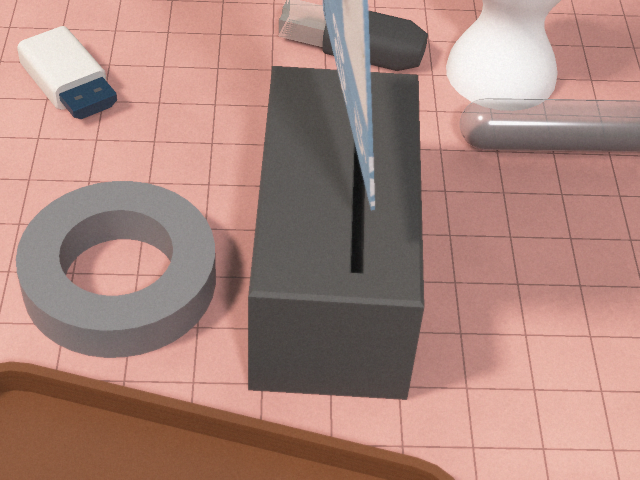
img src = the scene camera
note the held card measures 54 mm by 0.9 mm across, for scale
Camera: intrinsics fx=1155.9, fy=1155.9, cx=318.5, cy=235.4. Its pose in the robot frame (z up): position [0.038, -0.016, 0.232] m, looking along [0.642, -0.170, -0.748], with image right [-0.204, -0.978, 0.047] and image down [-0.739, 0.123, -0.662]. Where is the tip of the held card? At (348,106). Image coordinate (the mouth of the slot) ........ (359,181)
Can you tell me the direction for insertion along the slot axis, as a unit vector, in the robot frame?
[0.00, 0.00, -1.00]

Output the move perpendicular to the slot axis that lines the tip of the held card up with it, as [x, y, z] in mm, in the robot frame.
[-4.0, -3.2, 0.0]

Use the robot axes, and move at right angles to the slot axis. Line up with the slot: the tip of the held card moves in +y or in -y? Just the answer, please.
-y

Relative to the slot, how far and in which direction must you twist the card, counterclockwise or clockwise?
Twist it 13° clockwise.

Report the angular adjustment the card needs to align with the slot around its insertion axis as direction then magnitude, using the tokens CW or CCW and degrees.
CW 13

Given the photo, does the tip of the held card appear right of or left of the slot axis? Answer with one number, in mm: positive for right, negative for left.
-4.2

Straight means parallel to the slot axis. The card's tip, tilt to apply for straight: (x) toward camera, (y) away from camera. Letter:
x

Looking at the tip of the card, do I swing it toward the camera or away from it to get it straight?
Toward

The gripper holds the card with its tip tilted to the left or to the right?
The tip is tilted to the right.

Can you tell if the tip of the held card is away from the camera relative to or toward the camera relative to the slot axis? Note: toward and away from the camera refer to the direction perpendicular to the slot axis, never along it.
Away

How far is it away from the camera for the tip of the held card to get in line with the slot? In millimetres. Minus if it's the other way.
-2.9

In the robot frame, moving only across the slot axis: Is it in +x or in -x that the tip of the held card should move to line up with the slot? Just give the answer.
-x

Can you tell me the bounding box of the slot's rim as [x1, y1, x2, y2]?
[350, 101, 366, 272]

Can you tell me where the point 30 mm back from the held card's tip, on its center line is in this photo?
(342,24)

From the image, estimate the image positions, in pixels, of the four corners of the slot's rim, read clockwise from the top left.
(355,101), (366,102), (363,272), (350,271)

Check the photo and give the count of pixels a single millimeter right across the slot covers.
4.2

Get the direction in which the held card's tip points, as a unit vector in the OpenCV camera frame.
[0.06, 0.45, 0.89]

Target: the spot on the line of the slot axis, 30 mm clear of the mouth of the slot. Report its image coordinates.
(369,84)

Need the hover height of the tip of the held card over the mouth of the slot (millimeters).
20.5 mm

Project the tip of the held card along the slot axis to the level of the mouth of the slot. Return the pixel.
(342,170)
